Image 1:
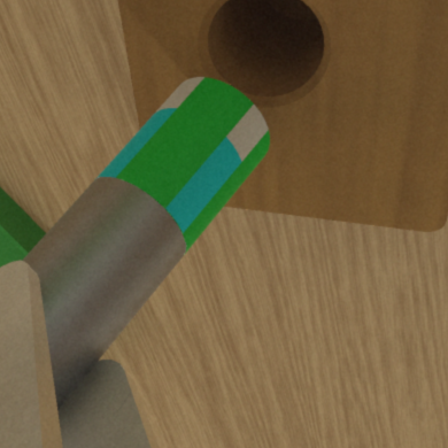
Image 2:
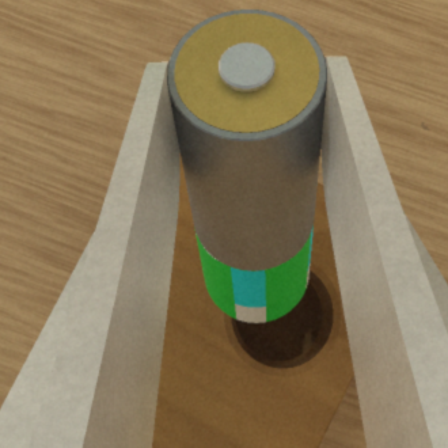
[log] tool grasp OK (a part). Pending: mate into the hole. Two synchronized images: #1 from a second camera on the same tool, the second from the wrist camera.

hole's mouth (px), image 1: (261, 49)
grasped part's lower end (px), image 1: (221, 121)
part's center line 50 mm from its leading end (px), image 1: (56, 313)
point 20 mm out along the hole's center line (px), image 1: (225, 108)
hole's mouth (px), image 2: (282, 313)
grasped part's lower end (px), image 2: (256, 271)
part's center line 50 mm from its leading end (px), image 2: (250, 146)
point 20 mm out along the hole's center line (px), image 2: (285, 313)
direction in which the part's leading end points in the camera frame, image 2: [0.01, 0.59, 0.81]
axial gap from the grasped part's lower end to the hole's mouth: 11 mm
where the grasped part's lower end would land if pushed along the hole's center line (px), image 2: (256, 273)
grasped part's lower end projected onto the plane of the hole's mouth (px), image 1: (239, 90)
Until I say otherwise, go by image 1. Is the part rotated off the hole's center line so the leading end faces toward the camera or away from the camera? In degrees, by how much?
toward, 16.3°
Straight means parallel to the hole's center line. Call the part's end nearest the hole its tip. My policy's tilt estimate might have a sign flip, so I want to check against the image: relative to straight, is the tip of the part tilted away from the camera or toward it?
The tip is tilted toward the camera.
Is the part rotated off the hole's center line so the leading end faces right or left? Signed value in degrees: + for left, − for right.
-8.4
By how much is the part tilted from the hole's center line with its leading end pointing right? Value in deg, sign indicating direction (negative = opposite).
+8.4
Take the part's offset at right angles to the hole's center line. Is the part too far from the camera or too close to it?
Too far from the camera, by 10 mm.
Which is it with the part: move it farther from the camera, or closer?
Move it closer to the camera, 10 mm.
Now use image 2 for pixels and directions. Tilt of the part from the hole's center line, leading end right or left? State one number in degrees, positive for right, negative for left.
+0.9
